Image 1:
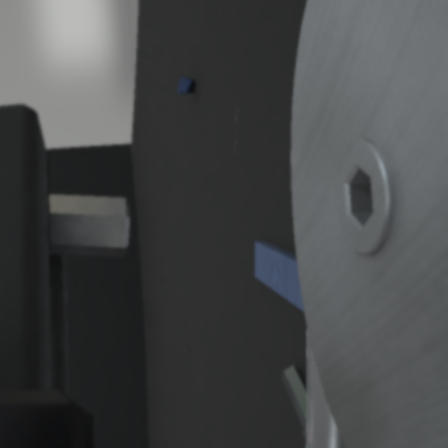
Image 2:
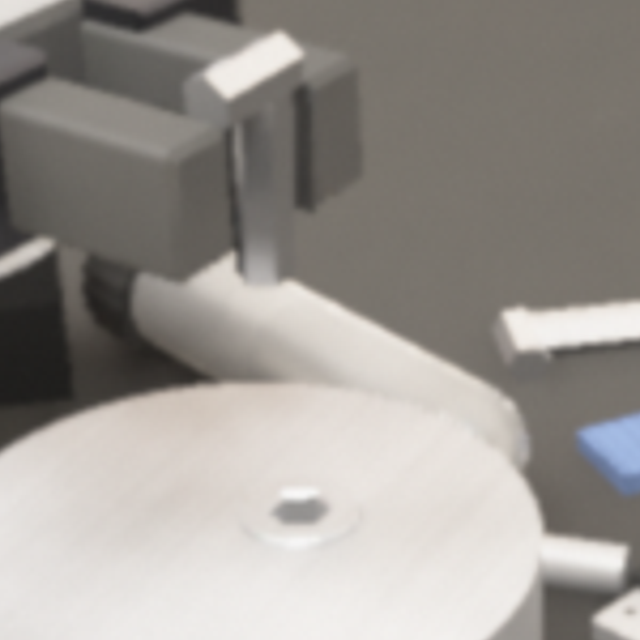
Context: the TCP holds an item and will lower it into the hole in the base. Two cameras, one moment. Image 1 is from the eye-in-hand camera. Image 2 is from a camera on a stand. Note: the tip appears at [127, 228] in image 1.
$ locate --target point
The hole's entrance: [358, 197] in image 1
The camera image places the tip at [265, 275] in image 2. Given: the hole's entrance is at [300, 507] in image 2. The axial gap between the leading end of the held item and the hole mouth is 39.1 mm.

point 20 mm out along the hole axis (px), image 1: [246, 201]
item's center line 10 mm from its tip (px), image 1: [60, 224]
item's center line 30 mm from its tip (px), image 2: [261, 92]
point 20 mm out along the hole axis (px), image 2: [293, 394]
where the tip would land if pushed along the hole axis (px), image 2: [281, 501]
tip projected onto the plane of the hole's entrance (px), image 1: [363, 216]
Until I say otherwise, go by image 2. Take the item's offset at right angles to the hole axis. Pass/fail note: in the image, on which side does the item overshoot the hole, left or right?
Left
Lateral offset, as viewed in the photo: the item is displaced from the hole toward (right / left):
Left
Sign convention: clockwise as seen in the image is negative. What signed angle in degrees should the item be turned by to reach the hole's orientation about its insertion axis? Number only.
9.7
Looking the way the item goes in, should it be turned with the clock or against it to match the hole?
Against it
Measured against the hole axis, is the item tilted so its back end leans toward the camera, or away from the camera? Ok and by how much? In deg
toward, 5.5°
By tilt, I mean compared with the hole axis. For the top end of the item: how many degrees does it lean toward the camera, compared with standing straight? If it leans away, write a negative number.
+5.5°
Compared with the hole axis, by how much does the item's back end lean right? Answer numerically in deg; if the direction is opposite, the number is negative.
+2.2
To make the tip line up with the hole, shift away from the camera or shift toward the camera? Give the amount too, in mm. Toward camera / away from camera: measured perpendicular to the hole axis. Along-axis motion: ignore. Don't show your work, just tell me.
toward, 2.0 mm
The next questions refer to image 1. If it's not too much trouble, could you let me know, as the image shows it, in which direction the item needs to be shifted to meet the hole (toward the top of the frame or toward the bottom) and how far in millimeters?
Toward the top of the frame, 3.1 mm
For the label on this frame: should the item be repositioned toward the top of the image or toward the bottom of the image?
Top
